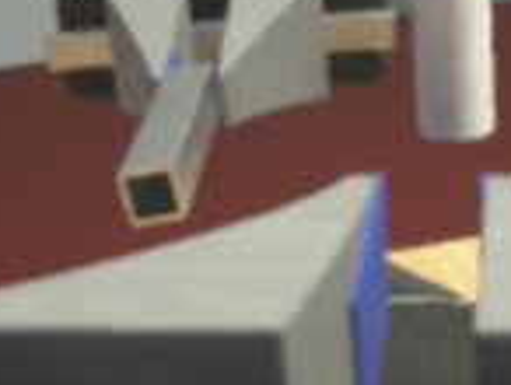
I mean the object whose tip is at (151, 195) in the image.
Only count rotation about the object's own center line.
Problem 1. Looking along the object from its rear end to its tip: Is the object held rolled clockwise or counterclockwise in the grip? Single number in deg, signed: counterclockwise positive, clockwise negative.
-7
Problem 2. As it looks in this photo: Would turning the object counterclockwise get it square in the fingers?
no
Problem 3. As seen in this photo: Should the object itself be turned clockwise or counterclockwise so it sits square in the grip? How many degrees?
clockwise, 7°
